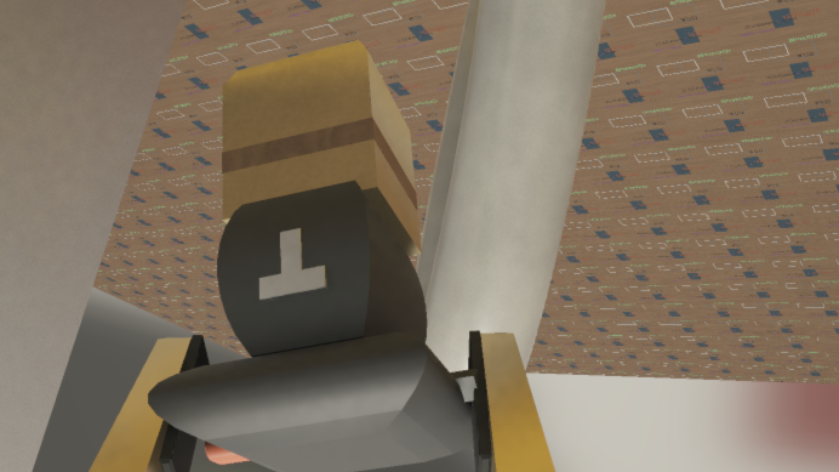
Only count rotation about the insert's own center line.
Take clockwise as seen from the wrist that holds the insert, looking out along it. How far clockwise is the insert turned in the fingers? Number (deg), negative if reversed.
-14.9
